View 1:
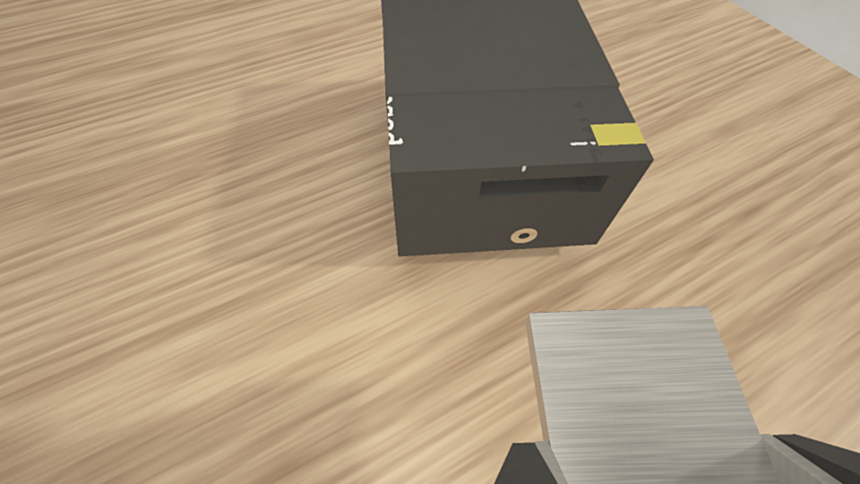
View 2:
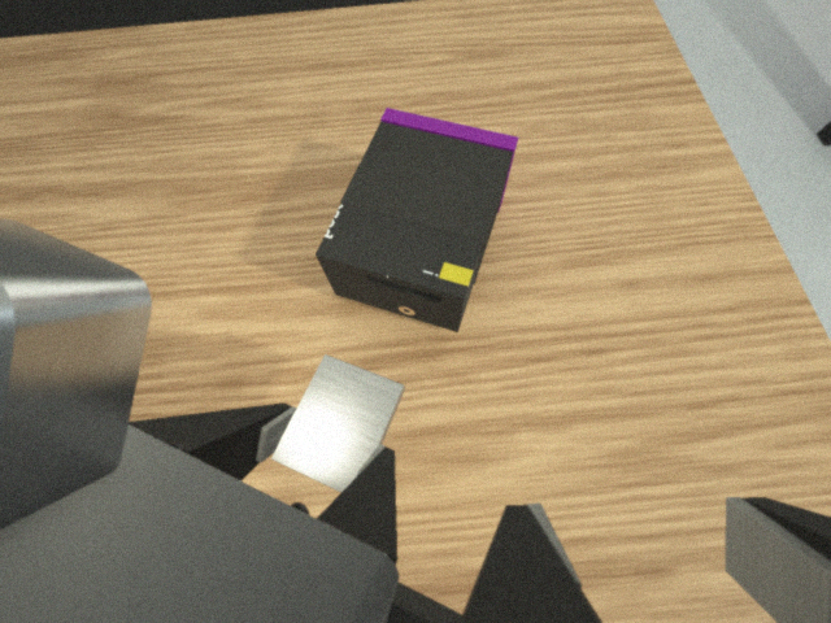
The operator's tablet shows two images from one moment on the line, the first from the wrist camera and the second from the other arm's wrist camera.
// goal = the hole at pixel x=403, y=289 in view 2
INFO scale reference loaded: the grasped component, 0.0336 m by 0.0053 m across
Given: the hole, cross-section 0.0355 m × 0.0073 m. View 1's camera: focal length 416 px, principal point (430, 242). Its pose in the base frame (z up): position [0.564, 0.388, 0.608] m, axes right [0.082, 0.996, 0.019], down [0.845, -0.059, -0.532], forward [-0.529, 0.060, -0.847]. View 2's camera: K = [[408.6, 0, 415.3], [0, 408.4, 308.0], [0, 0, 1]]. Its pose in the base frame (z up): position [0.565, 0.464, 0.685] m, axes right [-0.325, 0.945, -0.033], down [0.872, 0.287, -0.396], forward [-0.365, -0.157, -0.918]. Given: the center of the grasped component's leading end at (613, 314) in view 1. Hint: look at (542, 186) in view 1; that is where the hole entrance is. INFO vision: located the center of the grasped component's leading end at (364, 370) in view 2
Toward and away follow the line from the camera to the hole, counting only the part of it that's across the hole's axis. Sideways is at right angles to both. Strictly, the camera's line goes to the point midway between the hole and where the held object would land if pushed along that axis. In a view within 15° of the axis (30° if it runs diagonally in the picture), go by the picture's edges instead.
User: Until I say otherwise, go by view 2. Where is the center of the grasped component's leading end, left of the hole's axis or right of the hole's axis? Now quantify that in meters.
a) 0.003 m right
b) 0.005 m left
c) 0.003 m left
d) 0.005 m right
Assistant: c
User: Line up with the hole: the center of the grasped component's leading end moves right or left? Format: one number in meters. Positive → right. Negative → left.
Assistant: 0.003
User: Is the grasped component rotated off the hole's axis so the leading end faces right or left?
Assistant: Right
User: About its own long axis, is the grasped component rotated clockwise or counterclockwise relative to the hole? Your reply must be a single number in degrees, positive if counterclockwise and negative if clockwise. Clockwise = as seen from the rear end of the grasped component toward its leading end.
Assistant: 4
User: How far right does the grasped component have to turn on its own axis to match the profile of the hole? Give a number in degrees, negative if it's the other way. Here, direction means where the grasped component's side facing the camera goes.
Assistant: 4
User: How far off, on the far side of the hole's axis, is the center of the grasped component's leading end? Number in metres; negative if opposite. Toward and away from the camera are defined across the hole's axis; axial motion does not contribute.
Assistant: -0.014
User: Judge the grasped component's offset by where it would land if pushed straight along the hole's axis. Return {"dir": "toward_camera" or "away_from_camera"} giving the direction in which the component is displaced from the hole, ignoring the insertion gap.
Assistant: {"dir": "toward_camera"}
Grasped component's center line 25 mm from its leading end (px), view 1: (652, 457)
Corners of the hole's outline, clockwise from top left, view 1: (481, 181), (609, 175), (600, 191), (478, 198)
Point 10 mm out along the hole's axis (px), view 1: (551, 216)
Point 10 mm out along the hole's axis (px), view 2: (396, 308)
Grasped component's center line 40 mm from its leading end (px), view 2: (316, 474)
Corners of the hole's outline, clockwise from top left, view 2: (366, 274), (441, 296), (440, 303), (368, 282)
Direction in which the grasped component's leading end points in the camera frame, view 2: [0.38, -0.85, 0.36]
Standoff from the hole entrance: 0.044 m
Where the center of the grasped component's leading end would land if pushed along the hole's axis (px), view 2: (403, 275)
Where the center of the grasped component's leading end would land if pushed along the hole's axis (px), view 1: (558, 151)
